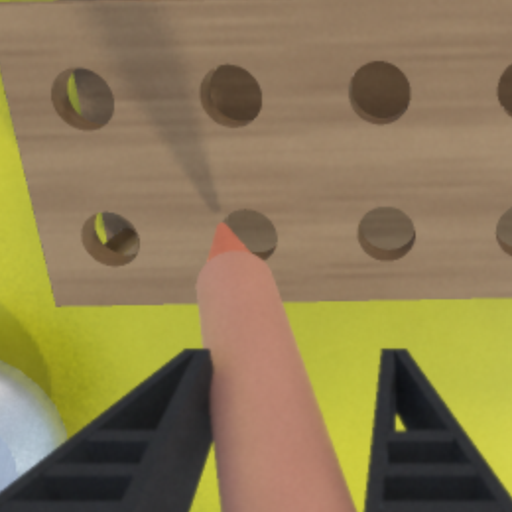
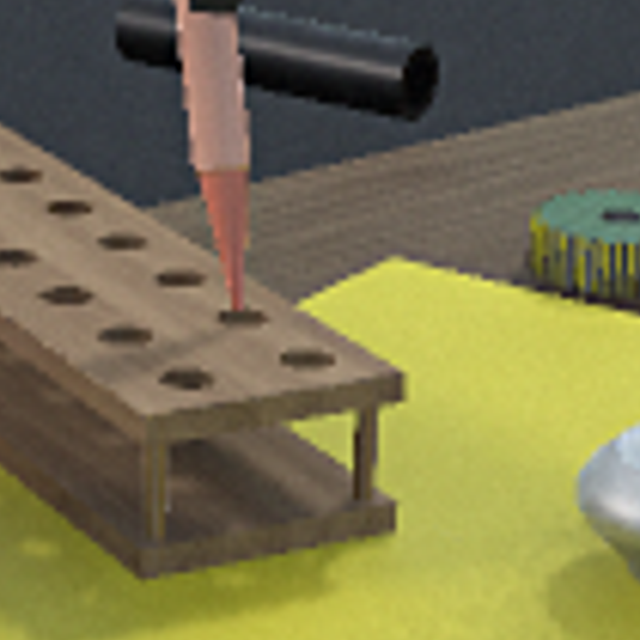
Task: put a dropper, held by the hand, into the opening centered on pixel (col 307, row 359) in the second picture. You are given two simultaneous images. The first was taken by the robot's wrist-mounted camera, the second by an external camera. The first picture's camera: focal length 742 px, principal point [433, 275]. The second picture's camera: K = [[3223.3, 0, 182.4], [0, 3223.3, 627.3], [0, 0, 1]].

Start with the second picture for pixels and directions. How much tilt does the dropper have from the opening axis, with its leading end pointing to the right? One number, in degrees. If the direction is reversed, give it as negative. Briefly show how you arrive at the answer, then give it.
Leading end at [238, 309]
50 mm back along its center line: [212, 80]
If it were straight, that would be at [246, 87]
The difference has a component of 34.4 px to the left
At about 4.64 px/mm, that's 34.4 / 4.64 = 7.4 mm
Its back end leans asin(7.4 / 50) = 9° that way, so its leading end points to the right
Final answer: 9
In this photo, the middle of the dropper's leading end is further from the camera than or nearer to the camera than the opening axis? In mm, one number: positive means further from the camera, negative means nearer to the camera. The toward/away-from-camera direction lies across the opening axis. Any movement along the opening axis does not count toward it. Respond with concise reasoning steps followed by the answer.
The second picture: leading end at [238, 309], opening at [307, 359]
The first picture: leading end at [222, 227], opening at [110, 239]
Let g be the gap along the axis, d the offset away from the second picture's camera, and s the offset to the right in the second picture
s ≈ -15.4 mm
In the second picture it looks 10.3 mm out along the axis: 0.94 g + 0.34 d = 10.3
In the first picture it looks 12.1 mm across the axis (down is positive): 0.92 d + 0.39 s = 12.1
Solving: g = 3.8 mm, d = 19.7 mm
Final answer: 19.7
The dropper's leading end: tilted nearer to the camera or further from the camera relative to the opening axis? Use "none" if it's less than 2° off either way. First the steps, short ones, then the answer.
If it were straight, the dropper would be seen about 71° from end-on
It's seen about 88° from end-on
Its back end leans 88 - 71 = 17° further from the camera, so its leading end points nearer to the camera
Final answer: nearer
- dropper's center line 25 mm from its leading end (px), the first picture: [232, 272]
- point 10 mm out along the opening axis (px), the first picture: [90, 256]
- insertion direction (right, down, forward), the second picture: [-0.03, 0.91, 0.42]
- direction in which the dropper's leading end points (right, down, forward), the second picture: [0.11, 0.98, 0.14]
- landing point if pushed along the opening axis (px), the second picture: [237, 325]
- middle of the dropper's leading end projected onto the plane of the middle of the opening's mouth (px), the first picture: [226, 222]
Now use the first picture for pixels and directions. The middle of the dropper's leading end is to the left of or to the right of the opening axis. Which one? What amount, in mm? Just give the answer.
24.8 mm right
